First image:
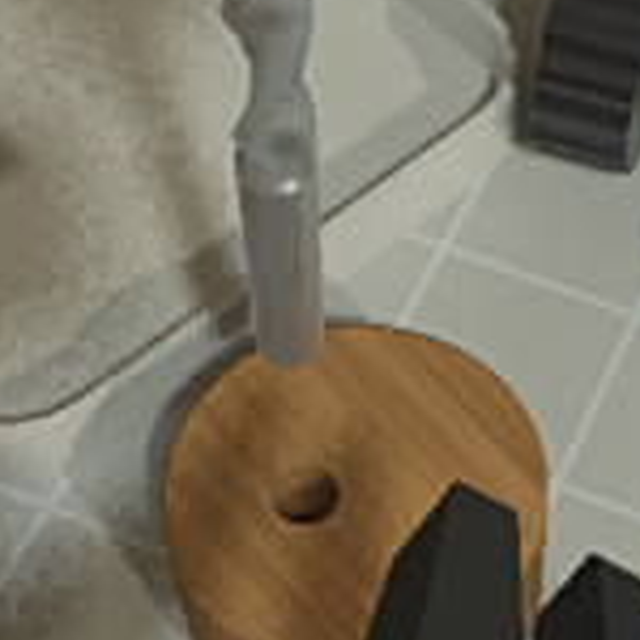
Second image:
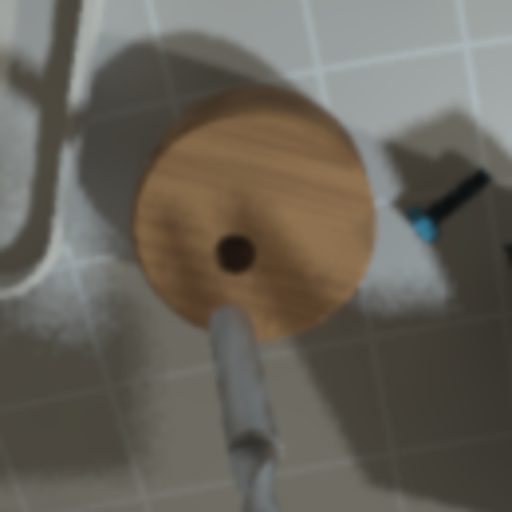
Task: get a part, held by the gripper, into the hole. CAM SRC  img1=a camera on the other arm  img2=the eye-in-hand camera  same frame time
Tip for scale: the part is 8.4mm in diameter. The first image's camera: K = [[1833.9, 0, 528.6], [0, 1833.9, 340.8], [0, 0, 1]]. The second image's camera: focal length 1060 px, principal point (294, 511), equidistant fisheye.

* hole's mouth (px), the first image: (305, 494)
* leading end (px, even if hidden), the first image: (289, 339)
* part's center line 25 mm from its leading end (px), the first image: (282, 245)
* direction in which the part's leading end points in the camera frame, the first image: [-0.09, 0.41, 0.91]
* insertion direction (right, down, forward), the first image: [-0.03, 0.55, 0.83]
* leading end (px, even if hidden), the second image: (230, 322)
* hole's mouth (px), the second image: (234, 254)
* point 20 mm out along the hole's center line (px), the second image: (229, 284)
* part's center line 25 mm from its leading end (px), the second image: (242, 389)
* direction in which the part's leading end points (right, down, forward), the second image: [-0.14, -0.61, 0.78]
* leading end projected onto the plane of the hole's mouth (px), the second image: (240, 255)
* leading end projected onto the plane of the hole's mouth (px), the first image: (311, 500)
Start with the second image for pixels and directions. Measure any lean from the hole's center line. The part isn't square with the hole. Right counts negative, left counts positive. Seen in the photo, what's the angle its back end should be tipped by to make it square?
9°
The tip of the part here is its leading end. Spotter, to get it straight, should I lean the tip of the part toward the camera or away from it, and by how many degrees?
Away from the camera, 4°
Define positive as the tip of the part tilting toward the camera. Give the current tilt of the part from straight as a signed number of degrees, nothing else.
4
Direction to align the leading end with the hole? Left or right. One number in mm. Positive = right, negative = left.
-1
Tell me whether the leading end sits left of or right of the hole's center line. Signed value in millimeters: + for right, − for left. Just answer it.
1
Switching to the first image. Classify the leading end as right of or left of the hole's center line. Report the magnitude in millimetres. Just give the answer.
right, 1 mm
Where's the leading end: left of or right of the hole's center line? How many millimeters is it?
right, 1 mm
